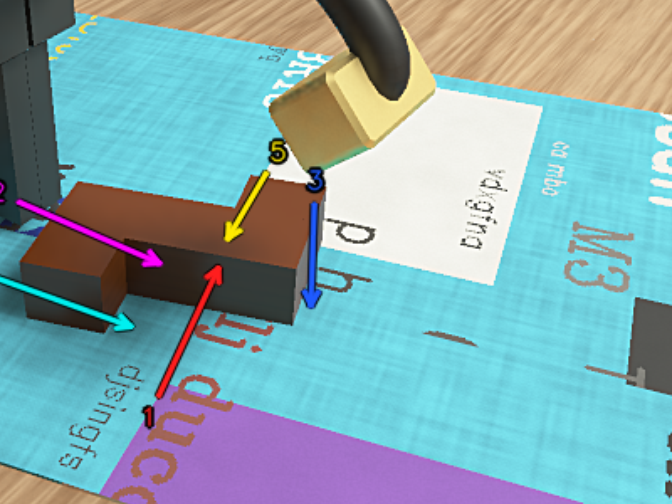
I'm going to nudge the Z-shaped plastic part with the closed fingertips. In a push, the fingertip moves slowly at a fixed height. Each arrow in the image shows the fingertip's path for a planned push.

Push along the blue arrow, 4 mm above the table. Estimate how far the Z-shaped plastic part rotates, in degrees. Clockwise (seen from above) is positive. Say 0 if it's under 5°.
44
